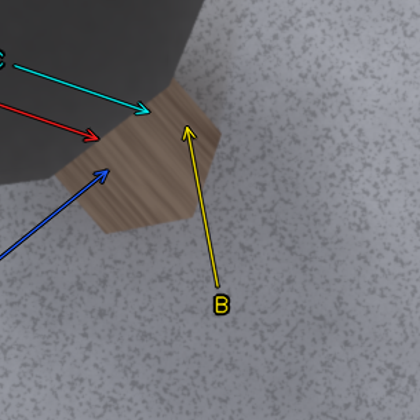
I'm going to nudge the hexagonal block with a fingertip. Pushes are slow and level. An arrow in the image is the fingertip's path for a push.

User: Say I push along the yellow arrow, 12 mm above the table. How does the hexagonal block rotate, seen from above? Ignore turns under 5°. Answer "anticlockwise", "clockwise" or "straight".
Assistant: anticlockwise
